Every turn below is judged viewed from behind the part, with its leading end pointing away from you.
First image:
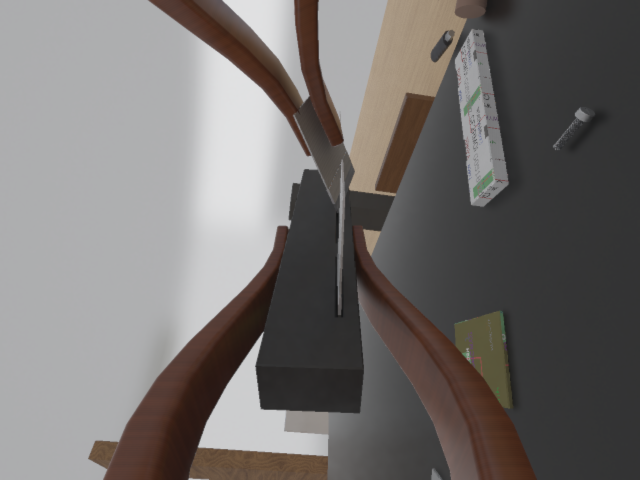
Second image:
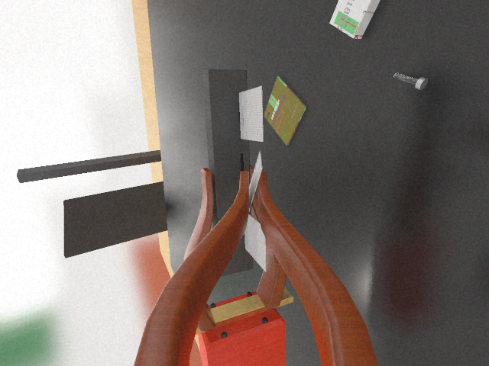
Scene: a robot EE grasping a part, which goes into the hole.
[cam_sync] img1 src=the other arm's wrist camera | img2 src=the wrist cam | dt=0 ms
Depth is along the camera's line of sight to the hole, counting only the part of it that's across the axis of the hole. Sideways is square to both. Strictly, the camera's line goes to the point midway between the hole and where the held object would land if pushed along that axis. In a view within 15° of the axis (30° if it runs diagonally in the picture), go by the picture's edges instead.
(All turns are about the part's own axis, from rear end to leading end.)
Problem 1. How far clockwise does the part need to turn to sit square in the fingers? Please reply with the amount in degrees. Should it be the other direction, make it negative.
-16

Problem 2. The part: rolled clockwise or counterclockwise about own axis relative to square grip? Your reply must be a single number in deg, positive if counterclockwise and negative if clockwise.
-16
